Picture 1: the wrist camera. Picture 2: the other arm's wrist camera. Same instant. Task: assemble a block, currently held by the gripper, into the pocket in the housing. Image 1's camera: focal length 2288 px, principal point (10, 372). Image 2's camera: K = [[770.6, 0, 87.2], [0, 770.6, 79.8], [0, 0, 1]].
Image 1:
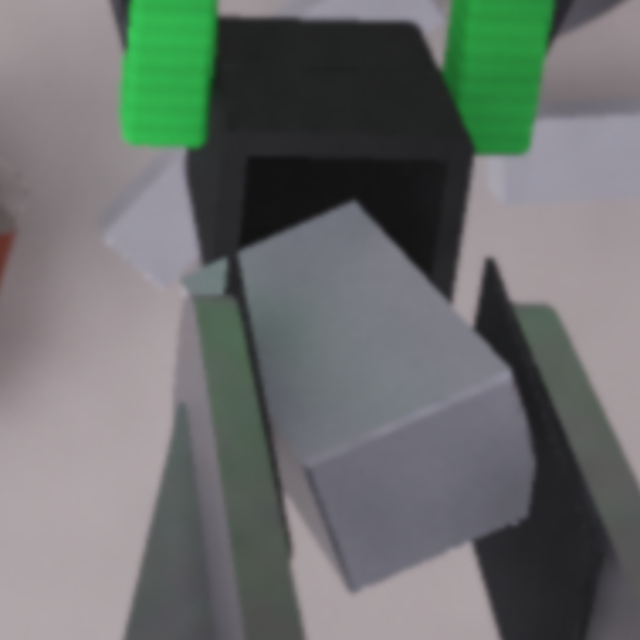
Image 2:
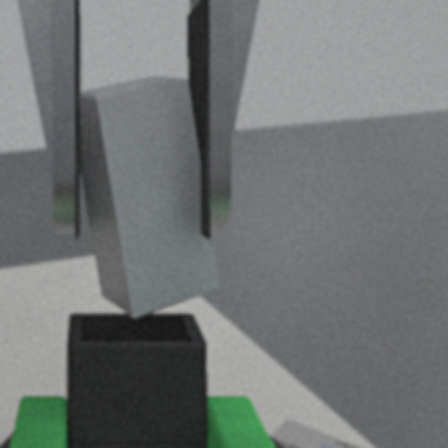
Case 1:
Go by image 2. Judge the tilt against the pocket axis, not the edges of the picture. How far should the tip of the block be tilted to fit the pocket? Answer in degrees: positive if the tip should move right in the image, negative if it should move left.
-8.9°
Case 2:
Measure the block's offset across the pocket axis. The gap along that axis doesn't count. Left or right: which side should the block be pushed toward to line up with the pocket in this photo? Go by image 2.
left
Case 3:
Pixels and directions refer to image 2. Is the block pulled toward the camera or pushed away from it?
pushed
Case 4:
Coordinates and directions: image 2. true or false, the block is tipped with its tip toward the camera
false
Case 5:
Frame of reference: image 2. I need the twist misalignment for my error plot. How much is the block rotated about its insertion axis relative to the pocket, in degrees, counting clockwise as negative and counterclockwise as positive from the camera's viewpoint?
23.0°
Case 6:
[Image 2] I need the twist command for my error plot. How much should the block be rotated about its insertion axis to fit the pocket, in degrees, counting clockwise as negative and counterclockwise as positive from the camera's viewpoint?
-23.0°
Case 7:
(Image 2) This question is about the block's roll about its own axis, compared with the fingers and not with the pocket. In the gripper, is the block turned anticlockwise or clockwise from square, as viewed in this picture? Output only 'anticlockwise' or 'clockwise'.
anticlockwise
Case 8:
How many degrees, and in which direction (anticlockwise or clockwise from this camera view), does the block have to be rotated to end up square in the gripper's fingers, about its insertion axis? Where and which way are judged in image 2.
23.4°, clockwise
